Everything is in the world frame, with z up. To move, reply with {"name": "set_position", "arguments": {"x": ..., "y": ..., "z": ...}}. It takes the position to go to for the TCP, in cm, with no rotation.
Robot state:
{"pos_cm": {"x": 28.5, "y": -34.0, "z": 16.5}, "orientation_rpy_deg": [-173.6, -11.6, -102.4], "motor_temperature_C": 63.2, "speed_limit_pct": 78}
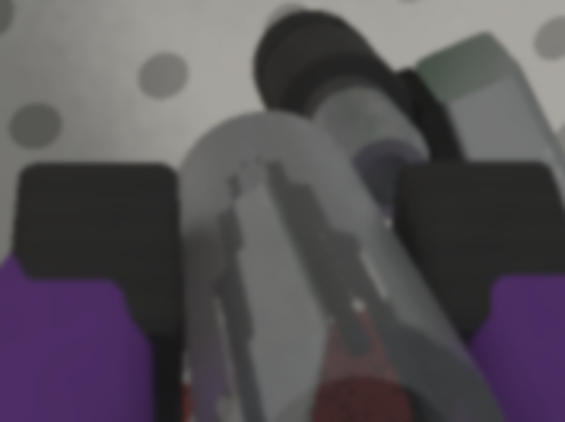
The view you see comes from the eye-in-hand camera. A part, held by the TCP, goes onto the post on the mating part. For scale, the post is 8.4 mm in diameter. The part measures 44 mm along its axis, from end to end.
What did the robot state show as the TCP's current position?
{"x": 28.5, "y": -34.0, "z": 16.5}
